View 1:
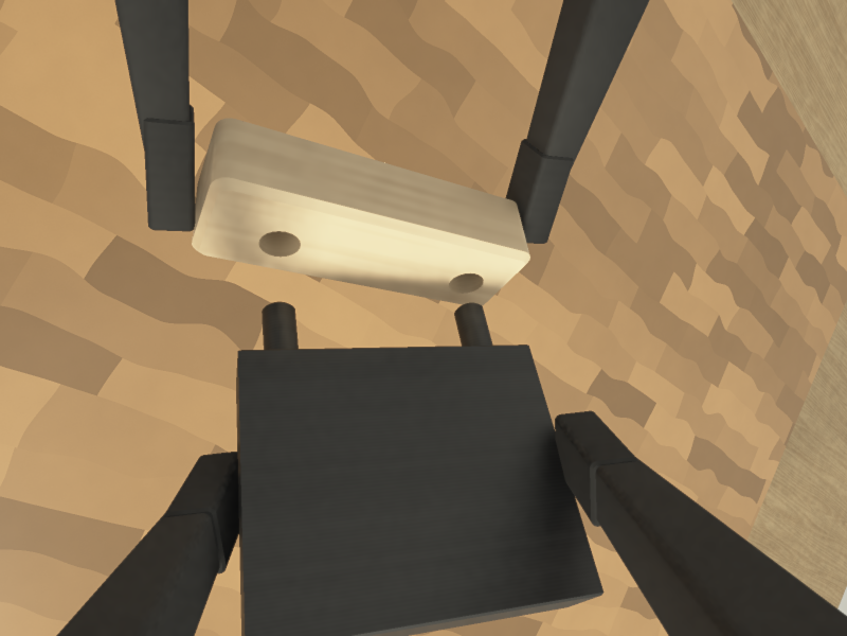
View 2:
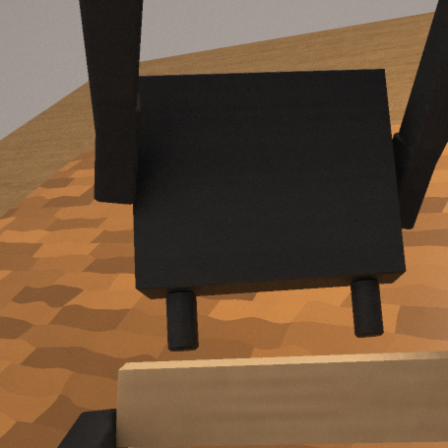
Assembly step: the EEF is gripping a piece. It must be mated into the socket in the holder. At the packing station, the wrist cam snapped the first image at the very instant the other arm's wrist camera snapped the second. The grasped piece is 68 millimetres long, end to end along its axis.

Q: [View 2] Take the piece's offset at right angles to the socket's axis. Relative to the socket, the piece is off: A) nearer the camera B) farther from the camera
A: B

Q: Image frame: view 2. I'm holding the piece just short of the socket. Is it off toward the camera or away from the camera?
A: It's off away from the camera.

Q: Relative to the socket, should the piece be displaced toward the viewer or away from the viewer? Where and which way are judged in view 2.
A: Toward the viewer

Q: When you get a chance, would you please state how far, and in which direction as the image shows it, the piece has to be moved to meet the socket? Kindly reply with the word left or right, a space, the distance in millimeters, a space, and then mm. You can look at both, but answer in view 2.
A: right 1.5 mm

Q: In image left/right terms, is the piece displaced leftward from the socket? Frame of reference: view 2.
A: Yes

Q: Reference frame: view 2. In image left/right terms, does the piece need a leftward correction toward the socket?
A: No

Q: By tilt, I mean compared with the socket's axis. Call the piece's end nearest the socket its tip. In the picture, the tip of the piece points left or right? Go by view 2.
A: right

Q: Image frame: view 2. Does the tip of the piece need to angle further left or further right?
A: Further left

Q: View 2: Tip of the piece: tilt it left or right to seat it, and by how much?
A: Left by 3°
